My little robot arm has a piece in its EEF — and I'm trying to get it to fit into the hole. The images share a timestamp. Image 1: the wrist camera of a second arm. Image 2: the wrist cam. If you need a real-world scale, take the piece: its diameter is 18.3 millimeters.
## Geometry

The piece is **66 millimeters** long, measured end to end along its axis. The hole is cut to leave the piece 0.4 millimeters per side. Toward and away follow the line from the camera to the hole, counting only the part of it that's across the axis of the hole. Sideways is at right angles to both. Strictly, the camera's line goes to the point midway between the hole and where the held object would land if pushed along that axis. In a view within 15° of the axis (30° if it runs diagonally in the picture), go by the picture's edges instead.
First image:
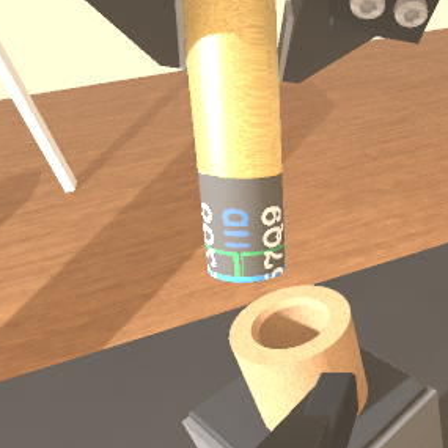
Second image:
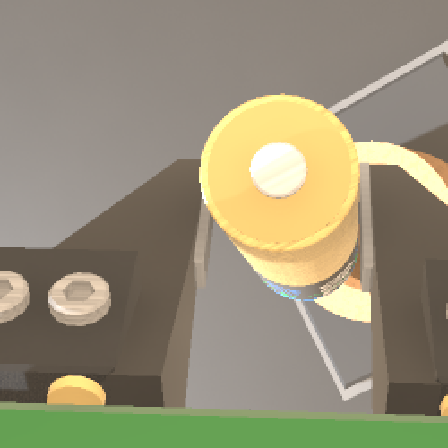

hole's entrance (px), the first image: [290, 321]
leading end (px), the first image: [247, 269]
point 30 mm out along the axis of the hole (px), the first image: [261, 232]
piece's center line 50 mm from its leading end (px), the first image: [233, 54]
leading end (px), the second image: [304, 247]
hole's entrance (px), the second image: [368, 231]
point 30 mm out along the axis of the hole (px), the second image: [326, 234]
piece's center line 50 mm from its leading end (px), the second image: [287, 195]
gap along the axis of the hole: 22.2 mm
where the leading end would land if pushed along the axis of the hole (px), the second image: [337, 243]
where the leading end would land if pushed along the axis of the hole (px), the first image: [271, 333]

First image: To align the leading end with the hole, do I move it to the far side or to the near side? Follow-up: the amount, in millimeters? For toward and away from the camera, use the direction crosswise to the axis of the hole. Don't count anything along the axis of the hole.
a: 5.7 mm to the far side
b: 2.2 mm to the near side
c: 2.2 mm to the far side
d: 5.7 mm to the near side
c

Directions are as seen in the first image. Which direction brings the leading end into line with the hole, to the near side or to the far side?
far side

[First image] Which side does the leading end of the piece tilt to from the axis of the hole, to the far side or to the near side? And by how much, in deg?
near side, 9 degrees

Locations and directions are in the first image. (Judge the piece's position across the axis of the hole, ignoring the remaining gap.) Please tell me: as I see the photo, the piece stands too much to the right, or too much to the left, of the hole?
Too much to the left

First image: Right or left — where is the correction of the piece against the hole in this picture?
Right

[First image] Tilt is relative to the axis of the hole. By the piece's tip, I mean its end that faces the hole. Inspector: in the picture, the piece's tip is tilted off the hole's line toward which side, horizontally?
Left

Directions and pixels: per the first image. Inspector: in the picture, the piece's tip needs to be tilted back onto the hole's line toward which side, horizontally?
Right

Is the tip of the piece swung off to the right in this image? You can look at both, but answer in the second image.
No.

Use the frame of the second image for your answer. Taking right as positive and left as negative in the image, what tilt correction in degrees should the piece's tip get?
14°

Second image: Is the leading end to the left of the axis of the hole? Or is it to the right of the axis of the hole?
left

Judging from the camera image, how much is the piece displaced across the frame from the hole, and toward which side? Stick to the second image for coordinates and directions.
6.0 mm toward the left
